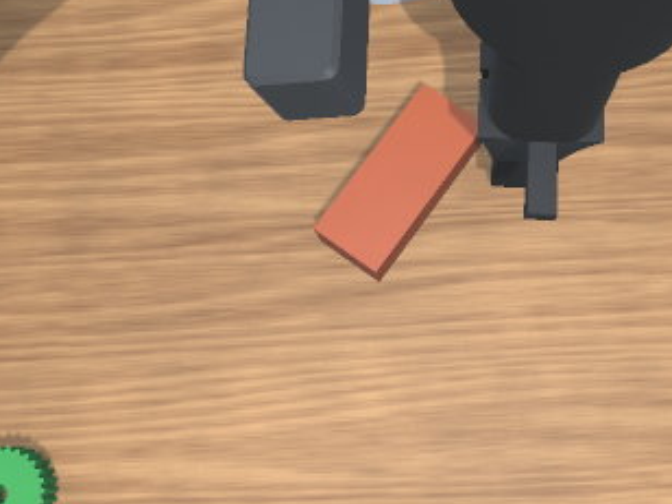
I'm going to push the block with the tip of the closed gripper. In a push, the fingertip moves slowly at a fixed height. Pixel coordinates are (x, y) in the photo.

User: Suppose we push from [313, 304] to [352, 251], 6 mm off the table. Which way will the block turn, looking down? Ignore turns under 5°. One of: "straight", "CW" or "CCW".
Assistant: straight
